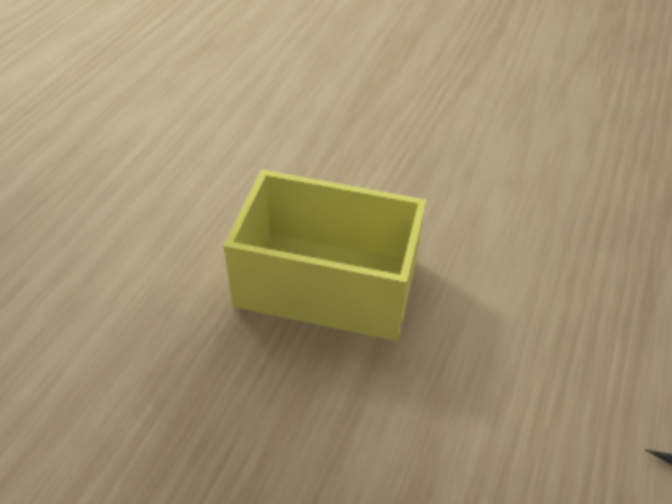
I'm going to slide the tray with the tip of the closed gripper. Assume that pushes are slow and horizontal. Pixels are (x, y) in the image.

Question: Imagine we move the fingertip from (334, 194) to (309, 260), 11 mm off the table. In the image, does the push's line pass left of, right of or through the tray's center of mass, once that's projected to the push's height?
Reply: Left of it

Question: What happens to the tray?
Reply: It slides, and turns counterclockwise by about 25° (seen from above).
